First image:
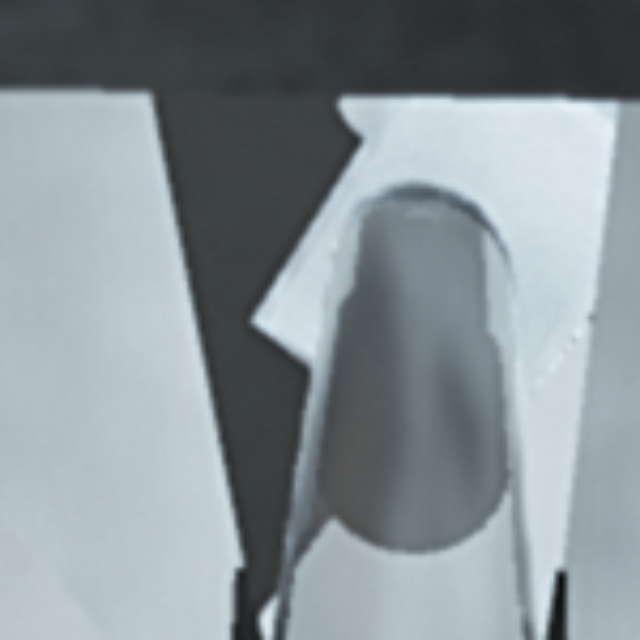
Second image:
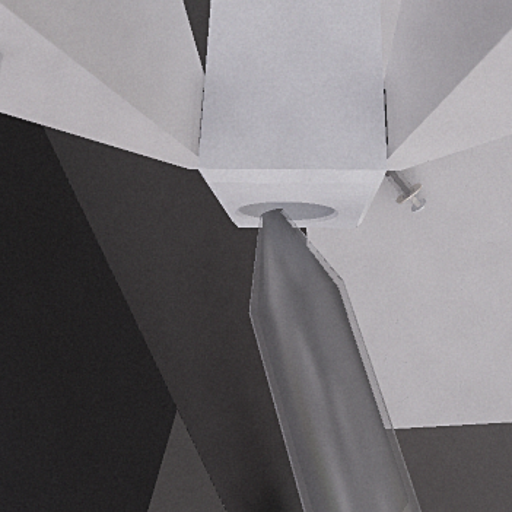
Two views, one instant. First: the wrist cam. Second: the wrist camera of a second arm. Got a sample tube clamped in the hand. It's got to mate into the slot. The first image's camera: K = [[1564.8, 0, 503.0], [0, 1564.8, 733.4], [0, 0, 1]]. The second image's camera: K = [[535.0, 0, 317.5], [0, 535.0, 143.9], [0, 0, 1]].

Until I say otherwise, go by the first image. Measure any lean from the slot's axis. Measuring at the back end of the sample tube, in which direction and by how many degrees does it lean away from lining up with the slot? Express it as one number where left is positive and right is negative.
-14°
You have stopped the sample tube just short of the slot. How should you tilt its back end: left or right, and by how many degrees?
Left, 14°
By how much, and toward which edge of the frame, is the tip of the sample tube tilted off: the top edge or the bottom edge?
11° toward the top edge
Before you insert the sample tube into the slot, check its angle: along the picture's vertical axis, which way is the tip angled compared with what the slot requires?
Up
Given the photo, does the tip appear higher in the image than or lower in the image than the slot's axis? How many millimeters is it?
Higher, 7.0 mm
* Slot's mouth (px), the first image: (420, 280)
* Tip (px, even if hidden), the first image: (420, 230)
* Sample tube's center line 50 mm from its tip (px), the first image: (415, 393)
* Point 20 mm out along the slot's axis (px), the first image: (379, 310)
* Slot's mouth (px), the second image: (287, 213)
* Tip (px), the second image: (271, 212)
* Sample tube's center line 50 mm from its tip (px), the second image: (336, 424)
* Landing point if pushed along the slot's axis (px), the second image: (271, 208)
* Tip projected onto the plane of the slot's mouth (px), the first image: (422, 229)
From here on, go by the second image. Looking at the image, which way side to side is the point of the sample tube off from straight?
Left
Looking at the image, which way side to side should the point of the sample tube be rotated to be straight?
Right
